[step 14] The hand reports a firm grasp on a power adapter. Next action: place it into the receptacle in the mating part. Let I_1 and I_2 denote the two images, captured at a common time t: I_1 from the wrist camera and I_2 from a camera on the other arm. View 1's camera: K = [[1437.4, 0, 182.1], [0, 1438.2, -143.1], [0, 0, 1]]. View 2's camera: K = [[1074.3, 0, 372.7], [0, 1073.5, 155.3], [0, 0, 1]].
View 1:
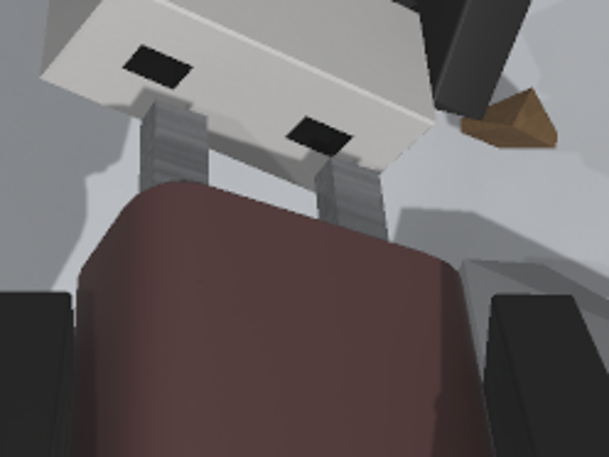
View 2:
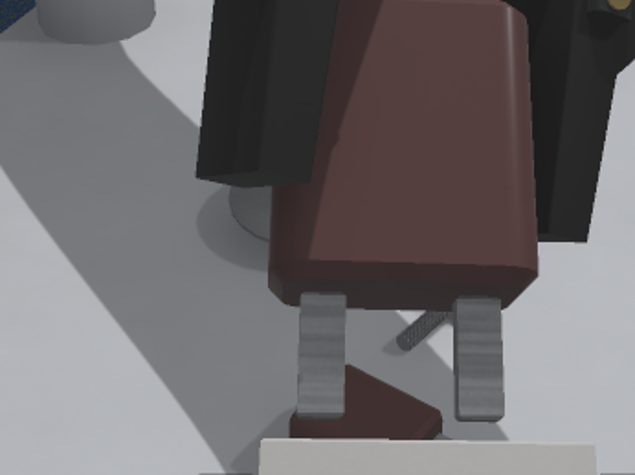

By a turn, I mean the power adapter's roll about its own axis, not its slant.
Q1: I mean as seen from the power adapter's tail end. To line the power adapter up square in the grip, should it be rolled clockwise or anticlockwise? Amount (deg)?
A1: 26° anticlockwise
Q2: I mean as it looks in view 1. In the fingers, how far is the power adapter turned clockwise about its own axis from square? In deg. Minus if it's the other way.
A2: +26
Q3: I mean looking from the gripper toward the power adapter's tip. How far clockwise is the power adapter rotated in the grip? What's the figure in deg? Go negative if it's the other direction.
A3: +26
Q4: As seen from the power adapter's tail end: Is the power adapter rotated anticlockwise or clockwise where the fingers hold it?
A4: Clockwise
